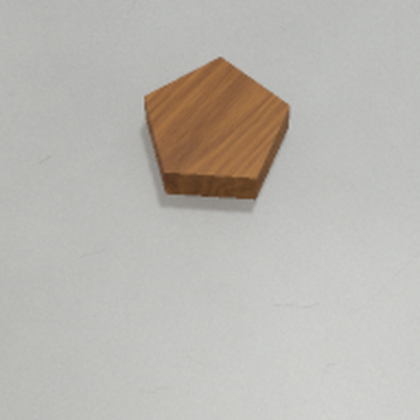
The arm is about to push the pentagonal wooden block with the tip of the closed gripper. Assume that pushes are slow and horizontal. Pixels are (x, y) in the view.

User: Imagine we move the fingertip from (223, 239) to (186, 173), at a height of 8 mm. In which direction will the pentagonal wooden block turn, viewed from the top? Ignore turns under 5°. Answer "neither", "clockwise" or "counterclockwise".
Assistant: clockwise
